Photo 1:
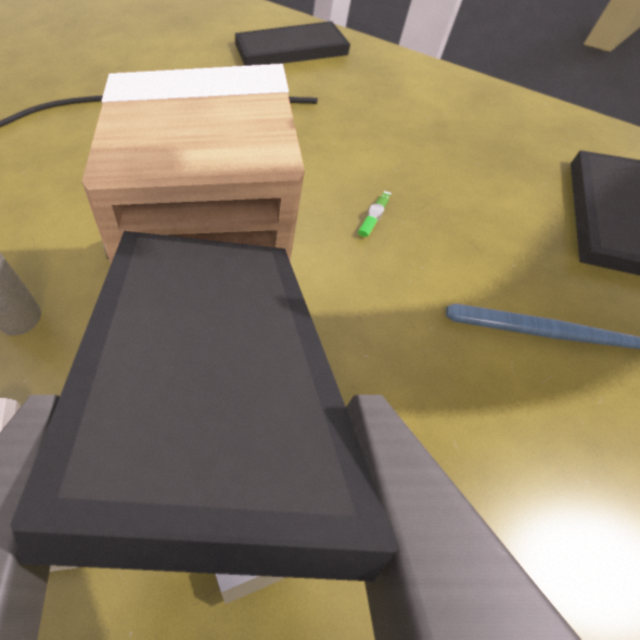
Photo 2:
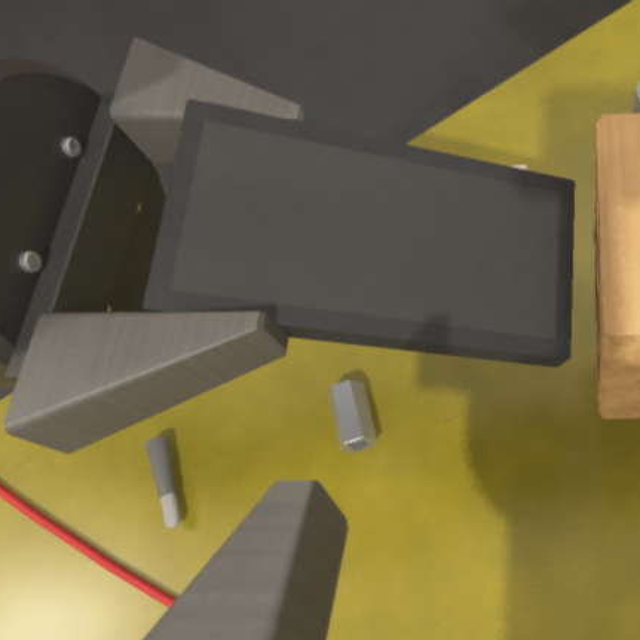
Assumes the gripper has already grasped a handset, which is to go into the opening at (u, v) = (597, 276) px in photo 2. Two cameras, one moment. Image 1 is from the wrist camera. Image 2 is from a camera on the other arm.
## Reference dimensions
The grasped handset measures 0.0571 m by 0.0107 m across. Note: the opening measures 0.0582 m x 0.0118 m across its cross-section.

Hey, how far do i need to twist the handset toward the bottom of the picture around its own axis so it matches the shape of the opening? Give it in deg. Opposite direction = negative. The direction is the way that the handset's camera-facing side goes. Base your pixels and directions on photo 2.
-10
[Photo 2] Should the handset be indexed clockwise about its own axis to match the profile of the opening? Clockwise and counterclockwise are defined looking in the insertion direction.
No
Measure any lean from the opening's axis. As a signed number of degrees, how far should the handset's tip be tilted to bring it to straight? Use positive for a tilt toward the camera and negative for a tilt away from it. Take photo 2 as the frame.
+18°
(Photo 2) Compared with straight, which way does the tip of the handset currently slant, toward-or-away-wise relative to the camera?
Away from the camera
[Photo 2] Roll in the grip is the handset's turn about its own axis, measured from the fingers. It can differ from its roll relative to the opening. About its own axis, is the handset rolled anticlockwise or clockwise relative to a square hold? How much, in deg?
7 degrees clockwise
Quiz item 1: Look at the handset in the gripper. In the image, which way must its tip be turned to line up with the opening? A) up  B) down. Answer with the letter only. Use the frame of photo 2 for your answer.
A
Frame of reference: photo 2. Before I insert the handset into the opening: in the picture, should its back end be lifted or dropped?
Dropped
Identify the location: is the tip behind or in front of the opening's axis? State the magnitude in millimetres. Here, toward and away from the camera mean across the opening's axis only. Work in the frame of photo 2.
5.3 mm in front
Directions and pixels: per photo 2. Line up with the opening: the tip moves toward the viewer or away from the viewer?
Away
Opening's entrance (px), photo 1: (199, 244)
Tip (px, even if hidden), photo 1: (203, 252)
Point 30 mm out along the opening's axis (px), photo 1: (198, 307)
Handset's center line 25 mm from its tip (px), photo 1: (204, 287)
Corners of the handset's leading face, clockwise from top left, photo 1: (125, 231), (282, 249), (277, 272), (125, 256)
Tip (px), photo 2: (567, 272)
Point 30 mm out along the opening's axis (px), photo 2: (501, 277)
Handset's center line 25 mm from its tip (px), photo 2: (486, 259)
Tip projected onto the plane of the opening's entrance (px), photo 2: (598, 272)
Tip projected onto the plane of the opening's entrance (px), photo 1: (203, 234)
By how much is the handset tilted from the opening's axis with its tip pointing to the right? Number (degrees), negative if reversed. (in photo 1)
0
